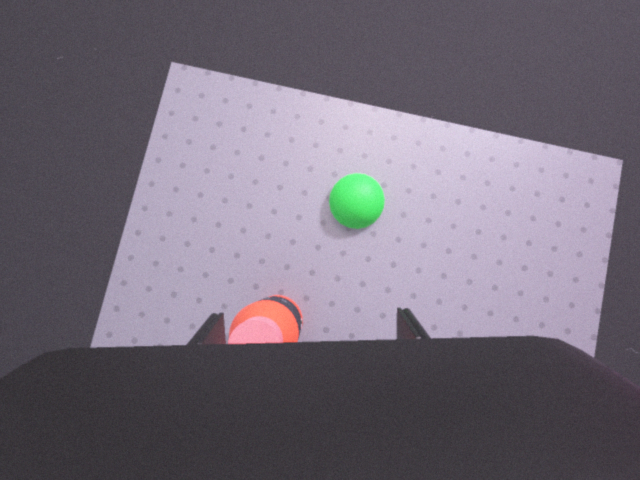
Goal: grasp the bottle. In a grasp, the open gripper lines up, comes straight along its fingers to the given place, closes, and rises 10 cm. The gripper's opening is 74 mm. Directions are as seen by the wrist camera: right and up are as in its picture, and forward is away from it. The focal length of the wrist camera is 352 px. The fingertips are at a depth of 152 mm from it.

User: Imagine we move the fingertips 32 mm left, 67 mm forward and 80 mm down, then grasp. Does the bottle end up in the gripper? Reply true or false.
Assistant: false

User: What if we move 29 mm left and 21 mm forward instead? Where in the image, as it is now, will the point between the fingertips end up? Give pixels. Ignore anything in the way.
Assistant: (253, 320)

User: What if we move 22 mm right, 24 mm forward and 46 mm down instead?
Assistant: (356, 411)
